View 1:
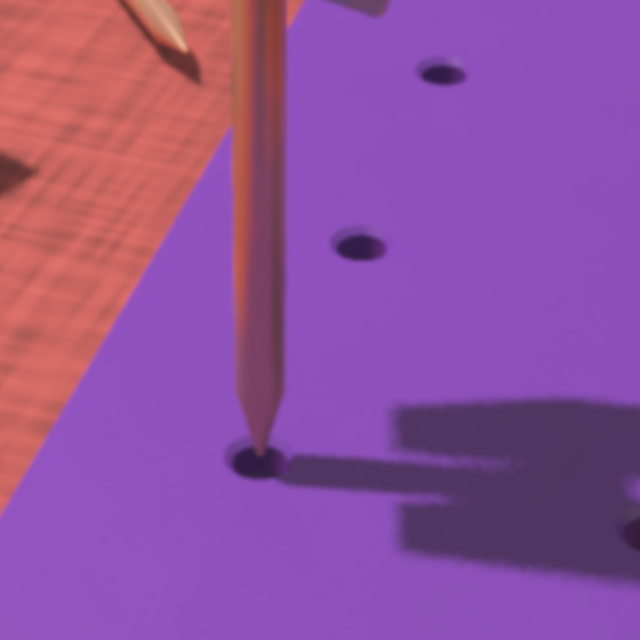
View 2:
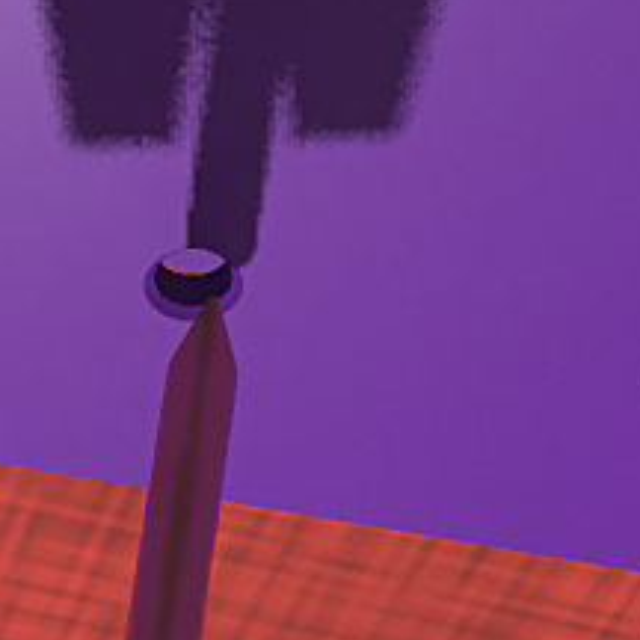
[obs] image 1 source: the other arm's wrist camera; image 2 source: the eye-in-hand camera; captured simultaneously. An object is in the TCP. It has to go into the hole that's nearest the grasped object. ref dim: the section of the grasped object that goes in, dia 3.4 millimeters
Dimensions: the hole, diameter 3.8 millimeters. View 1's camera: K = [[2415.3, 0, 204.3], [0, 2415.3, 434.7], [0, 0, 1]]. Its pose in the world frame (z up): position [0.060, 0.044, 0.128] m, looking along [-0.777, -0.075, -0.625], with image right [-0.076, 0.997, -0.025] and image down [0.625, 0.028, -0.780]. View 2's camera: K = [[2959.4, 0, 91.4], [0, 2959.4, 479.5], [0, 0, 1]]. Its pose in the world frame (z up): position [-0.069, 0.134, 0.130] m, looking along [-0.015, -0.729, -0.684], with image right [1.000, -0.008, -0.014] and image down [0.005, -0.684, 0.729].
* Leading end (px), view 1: (260, 453)
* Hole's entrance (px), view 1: (259, 456)
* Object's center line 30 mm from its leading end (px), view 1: (258, 33)
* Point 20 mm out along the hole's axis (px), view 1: (256, 208)
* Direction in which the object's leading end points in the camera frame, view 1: [0.02, 0.85, 0.53]
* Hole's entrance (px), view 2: (193, 285)
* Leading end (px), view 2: (213, 299)
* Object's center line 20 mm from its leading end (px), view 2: (167, 610)
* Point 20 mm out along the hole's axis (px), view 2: (197, 595)
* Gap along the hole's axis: 1 mm
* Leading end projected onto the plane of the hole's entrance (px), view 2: (213, 284)
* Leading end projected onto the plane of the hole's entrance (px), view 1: (260, 466)
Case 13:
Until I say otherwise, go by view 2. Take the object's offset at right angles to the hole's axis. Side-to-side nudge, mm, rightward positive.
-1 mm
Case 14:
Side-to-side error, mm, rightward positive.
1 mm
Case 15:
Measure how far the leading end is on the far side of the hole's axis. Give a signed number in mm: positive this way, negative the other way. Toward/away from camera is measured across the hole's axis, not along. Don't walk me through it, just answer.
0
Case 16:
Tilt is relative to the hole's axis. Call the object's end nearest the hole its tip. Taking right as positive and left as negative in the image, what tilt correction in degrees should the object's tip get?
-7°
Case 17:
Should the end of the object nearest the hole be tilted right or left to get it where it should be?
left
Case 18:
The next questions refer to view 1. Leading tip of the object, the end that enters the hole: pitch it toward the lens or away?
Away
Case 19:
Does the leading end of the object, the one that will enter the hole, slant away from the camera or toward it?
toward
